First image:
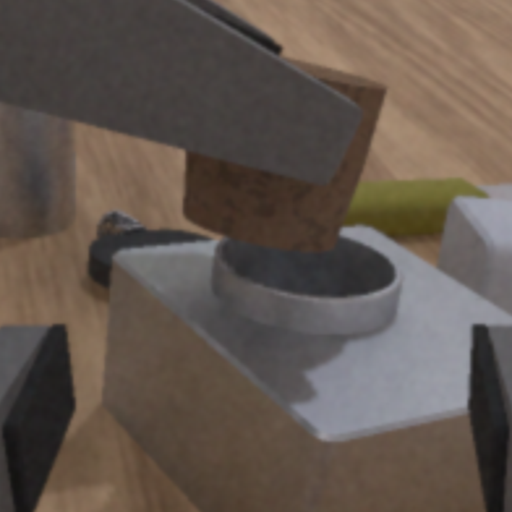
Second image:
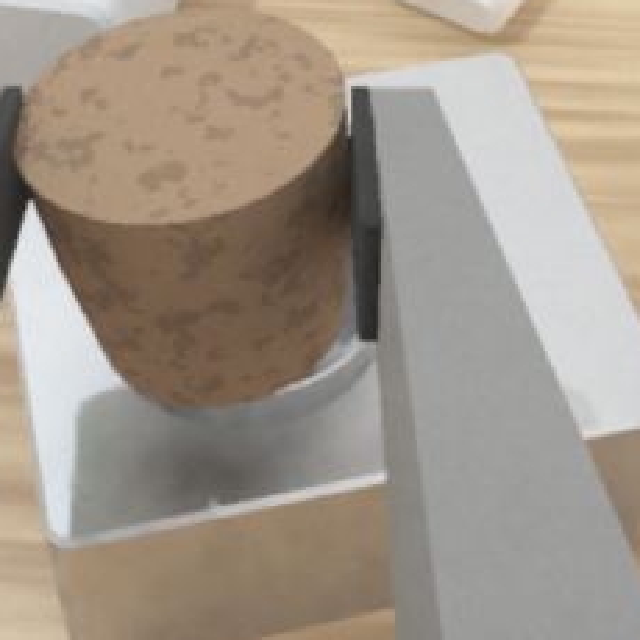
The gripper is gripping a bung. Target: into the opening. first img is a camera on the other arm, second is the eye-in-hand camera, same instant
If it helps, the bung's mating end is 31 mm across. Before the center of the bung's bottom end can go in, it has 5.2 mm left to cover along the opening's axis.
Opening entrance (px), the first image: (309, 260)
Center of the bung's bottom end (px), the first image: (259, 228)
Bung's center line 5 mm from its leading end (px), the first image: (265, 201)
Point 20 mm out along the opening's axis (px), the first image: (326, 153)
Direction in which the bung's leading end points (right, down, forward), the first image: [-0.22, 0.93, 0.28]
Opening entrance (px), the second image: (242, 270)
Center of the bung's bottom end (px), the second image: (222, 310)
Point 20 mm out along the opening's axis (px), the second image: (237, 153)
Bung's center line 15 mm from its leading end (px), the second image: (200, 210)
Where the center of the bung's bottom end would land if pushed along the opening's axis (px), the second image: (224, 338)
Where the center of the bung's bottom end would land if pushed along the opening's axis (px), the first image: (255, 256)
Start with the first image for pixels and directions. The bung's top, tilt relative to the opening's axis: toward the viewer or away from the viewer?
Away
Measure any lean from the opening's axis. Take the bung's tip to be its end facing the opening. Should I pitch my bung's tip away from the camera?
Yes.
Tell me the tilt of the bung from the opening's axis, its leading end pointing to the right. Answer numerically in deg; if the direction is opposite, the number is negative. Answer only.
-4
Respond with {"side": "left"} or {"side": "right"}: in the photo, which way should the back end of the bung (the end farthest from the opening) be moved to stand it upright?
{"side": "left"}
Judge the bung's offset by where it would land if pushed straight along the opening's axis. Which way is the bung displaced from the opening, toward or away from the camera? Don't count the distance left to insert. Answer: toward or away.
toward
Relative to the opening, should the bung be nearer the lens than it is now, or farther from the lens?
Farther
